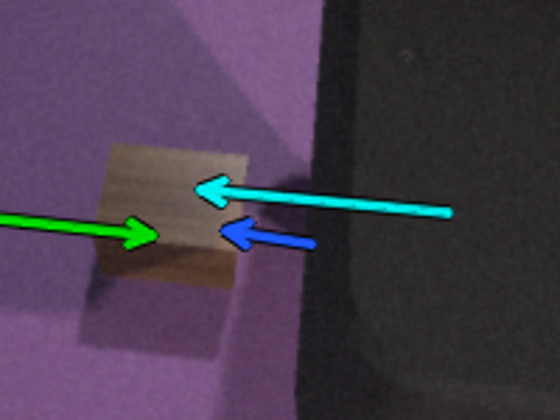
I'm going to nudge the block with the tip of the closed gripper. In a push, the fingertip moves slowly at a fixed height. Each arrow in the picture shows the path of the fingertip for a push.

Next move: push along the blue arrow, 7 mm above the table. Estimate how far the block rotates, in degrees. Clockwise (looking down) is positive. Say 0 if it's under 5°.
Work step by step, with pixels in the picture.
The push goes from (312, 244) to (226, 230).
In the picture, it goes mostly left.
The center of mass is at (173, 216). Projected to the push's height, it's at (173, 222).
The push's line passes through the center of mass.
Pushing left, through the center of mass, slides it with almost no turn.
Answer: 0
